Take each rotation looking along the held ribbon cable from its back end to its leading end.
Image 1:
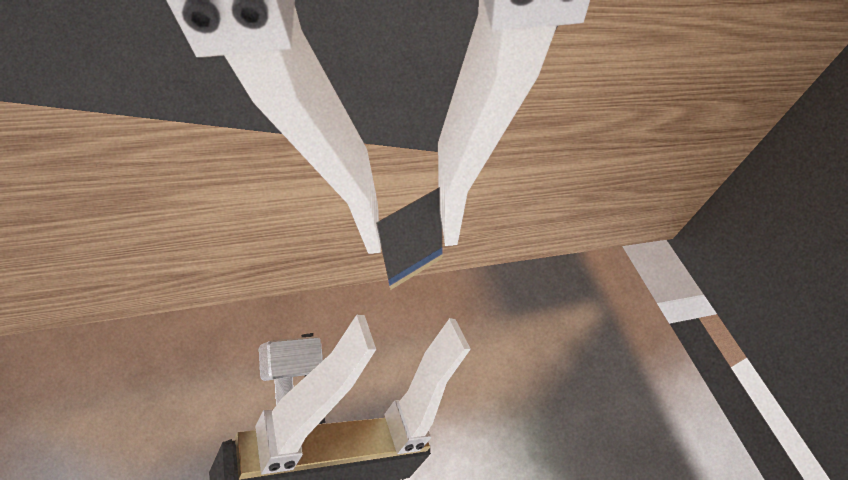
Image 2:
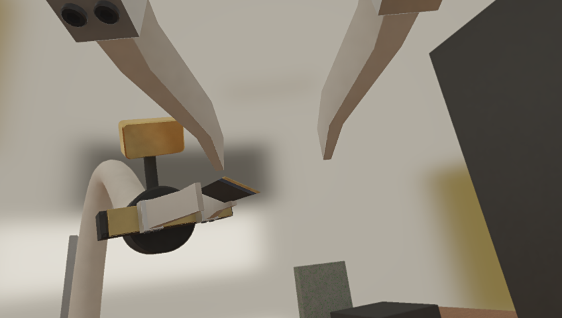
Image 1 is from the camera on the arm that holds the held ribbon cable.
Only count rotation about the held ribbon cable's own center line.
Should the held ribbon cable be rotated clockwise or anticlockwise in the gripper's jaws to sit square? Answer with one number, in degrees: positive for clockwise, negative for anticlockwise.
28

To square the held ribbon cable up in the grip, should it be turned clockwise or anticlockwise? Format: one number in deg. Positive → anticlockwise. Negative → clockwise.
-28

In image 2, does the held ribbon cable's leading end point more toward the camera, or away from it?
Toward
